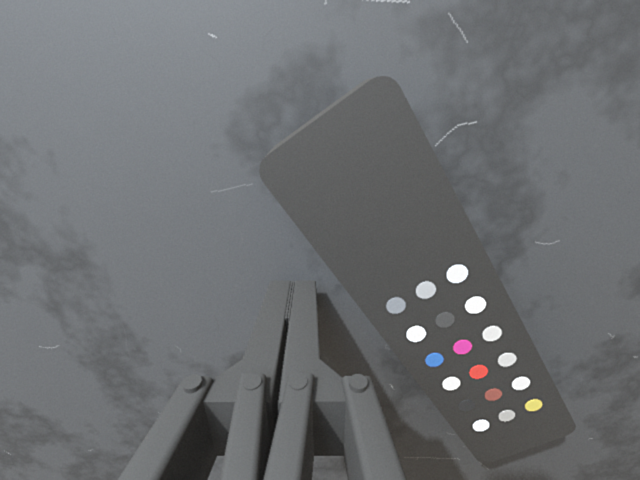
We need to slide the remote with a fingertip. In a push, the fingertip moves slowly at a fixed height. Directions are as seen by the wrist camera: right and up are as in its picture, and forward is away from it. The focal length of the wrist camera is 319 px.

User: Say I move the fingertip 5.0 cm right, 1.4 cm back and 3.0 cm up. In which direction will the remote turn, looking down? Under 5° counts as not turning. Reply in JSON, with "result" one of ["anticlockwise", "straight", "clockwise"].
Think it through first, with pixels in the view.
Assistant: The push goes from (294, 302) to (424, 228).
In the view, it goes mostly right.
The center of mass is at (440, 311). Projected to the push's height, it's at (437, 304).
The push's line passes above the center of mass.
Pushing right, above the center of mass, turns it clockwise.
Answer: {"result": "clockwise"}

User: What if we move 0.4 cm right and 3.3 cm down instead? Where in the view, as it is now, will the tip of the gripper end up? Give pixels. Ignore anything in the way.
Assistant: (304, 380)
